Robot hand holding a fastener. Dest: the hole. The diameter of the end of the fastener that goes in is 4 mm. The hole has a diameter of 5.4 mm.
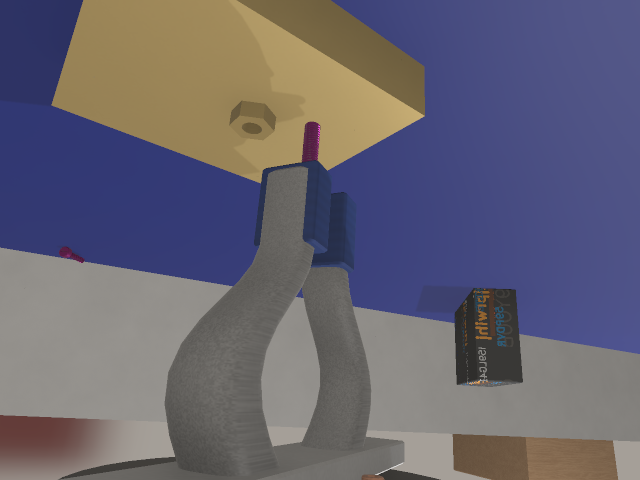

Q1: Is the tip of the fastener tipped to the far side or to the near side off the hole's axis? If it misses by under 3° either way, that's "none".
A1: none
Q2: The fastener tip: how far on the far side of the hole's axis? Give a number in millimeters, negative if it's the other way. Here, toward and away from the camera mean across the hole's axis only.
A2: -8.9
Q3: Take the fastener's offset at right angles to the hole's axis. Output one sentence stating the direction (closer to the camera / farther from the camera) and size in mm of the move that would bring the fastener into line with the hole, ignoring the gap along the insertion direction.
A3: Move it 8.9 mm farther from the camera.
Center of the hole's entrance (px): [251, 128]
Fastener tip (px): [312, 125]
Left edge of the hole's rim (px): [241, 127]
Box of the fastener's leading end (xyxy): [304, 121, 320, 130]
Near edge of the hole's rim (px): [251, 122]
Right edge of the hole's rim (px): [261, 129]
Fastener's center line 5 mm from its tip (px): [311, 143]
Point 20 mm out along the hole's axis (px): [242, 196]
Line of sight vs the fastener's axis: 56°
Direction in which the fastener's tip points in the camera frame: [0.07, -0.94, 0.33]
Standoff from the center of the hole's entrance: 2.4 mm
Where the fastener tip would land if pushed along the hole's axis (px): [313, 117]
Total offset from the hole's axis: 17.8 mm
